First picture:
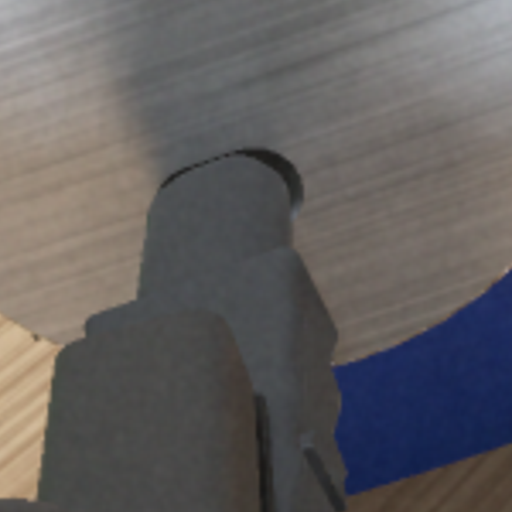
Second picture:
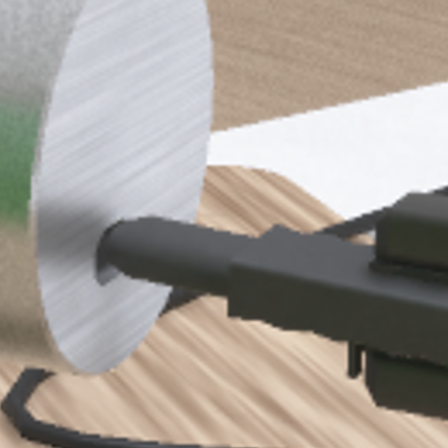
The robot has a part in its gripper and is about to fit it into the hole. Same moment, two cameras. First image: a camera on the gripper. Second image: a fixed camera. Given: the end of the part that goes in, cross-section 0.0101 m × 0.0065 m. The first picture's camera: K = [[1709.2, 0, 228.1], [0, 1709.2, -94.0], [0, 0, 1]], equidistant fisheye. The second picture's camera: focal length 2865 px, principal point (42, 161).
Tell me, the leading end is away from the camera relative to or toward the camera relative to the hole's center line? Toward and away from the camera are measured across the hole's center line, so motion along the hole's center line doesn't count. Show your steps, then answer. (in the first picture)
The first picture: leading end at (220, 190), hole at (228, 202)
The second picture: leading end at (119, 241), hole at (112, 252)
Let g be the gap along the axis, d the offset away from the first picture's camera, and s the offset to the right in the first picture
s ≈ -0.6 mm
In the first picture it looks -0.9 mm out along the axis: 0.46 g + 0.89 d = -0.9
In the second picture it looks 0.6 mm out along the axis: 0.93 g + 0.01 d + 0.37 s = 0.6
Solving: g = 0.9 mm, d = -1.5 mm
Answer: Toward
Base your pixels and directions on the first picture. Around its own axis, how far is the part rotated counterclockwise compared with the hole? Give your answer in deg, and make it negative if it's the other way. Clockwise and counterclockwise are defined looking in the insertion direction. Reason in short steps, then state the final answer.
Across its leading end, its midline runs from (173, 207) to (267, 172)
Matched to the hole, that would run from (172, 205) to (268, 175)
So it's rolled about 4° counterclockwise
Answer: 4
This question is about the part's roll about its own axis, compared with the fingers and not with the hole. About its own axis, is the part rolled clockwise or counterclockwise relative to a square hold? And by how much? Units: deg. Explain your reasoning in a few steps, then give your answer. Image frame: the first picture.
Across its leading end, its midline runs from (173, 207) to (267, 172)
Square in the fingers, that would run from (171, 203) to (268, 177)
So it's rolled about 6° counterclockwise
Answer: 6 deg counterclockwise
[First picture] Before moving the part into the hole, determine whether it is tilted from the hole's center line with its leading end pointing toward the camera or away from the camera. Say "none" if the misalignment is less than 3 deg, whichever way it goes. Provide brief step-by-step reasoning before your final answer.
Leading end at (220, 190)
10 mm back along its center line: (215, 264)
If it were straight, that would be at (222, 260)
The difference has a component of 4.6 px away from the camera
At about 13.35 px/mm, that's 4.6 / 13.35 = 0.3 mm
Its tail end leans asin(0.3 / 10) = 2° that way, so its leading end points toward the camera
Answer: none
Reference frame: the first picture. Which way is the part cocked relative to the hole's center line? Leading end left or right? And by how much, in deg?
3 deg right
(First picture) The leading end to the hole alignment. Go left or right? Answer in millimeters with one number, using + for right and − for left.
0.6
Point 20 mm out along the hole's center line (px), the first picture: (234, 352)
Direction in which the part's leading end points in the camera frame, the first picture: [0.03, -0.33, 0.94]
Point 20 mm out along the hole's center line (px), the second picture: (265, 279)
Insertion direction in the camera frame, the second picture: [-0.91, -0.15, 0.40]
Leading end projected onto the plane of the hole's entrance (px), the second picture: (112, 240)
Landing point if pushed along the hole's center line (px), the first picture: (219, 184)
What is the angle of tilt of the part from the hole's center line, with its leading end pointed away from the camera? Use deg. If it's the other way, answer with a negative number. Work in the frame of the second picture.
3
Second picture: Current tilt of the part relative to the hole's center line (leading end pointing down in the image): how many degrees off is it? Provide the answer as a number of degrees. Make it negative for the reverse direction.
-2
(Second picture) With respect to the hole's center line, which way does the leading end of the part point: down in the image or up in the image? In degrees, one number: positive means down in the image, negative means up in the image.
-2
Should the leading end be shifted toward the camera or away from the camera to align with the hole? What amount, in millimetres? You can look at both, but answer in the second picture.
0.6 mm away
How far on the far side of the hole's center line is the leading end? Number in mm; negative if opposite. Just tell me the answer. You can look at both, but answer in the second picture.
-0.6
